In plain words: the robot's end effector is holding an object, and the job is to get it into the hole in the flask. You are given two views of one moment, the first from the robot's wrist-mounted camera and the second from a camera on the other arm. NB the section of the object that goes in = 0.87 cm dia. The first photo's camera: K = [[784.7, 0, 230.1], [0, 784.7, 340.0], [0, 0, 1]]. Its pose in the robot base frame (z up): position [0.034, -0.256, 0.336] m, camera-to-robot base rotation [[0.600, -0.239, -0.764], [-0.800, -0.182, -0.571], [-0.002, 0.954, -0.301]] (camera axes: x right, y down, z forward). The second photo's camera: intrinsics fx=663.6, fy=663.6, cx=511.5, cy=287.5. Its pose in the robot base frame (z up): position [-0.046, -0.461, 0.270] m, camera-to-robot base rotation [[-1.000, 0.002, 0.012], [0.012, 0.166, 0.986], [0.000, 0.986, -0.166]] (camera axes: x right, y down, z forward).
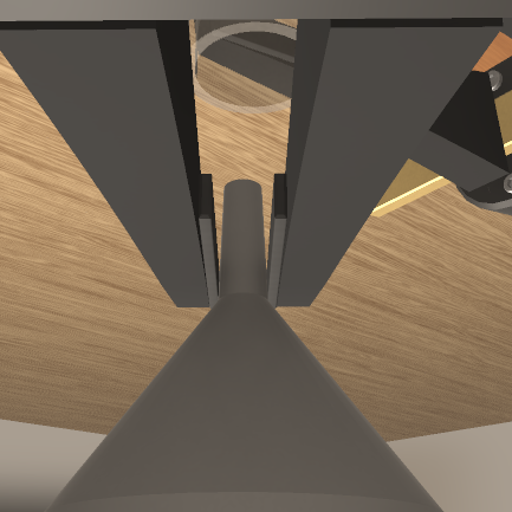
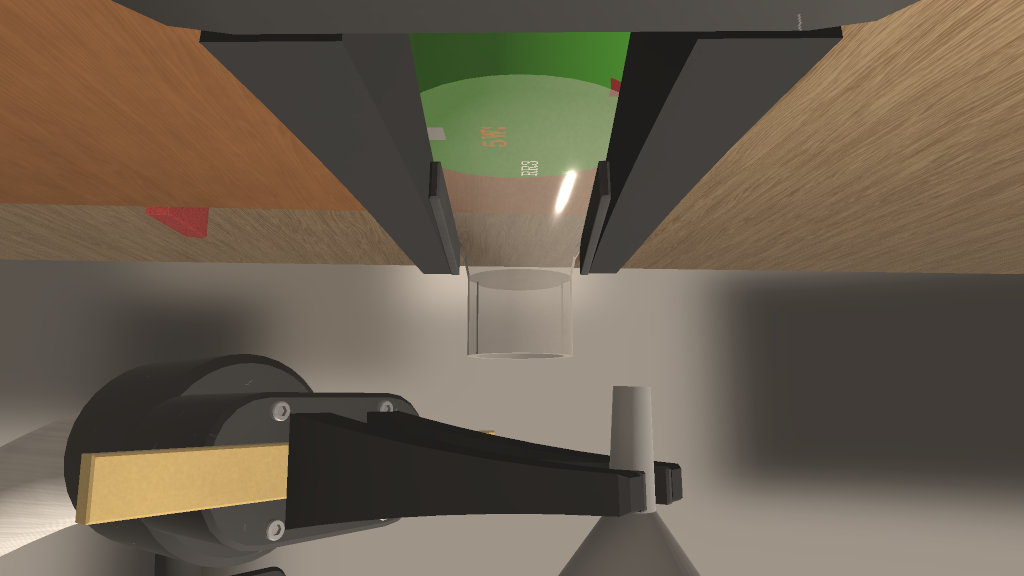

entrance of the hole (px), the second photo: (519, 356)
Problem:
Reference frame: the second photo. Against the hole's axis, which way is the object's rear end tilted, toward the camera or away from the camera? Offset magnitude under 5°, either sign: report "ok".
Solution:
ok
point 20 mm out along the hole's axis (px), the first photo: (255, 188)
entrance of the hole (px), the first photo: (254, 71)
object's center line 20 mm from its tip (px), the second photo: (631, 496)
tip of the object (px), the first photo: (242, 189)
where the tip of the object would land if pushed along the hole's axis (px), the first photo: (242, 157)
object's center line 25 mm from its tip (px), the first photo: (243, 317)
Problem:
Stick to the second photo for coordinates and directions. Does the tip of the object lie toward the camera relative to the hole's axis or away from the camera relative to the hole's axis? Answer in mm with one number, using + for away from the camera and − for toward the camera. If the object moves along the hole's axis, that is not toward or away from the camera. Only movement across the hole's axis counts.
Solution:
-12.2
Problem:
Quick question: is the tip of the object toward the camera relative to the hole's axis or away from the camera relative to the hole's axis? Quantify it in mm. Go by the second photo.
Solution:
12.2 mm toward
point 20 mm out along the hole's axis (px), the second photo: (520, 453)
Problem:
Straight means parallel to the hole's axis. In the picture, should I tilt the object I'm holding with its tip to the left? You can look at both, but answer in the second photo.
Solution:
Yes
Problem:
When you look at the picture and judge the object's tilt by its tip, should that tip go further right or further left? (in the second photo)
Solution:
The tip should go further left.
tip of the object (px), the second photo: (631, 386)
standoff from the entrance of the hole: 6.5 mm
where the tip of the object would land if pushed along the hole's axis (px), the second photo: (630, 351)
